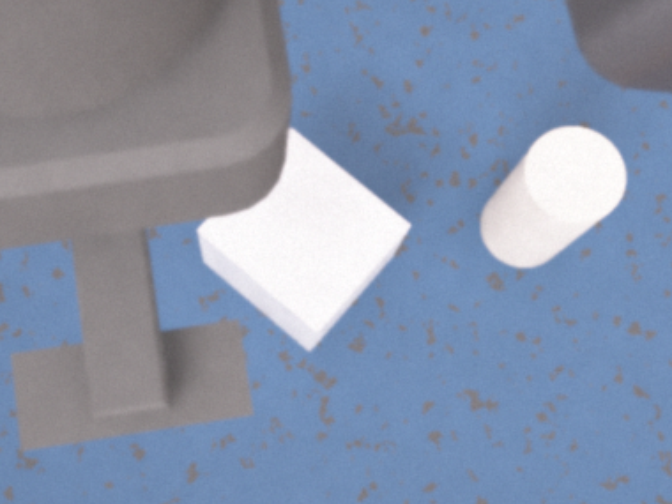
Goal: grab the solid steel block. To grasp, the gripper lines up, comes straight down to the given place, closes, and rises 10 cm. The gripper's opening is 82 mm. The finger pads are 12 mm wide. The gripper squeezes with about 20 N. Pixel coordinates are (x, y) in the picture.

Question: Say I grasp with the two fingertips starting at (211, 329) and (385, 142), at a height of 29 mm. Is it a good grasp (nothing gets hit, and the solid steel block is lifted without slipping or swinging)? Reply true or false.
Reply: true
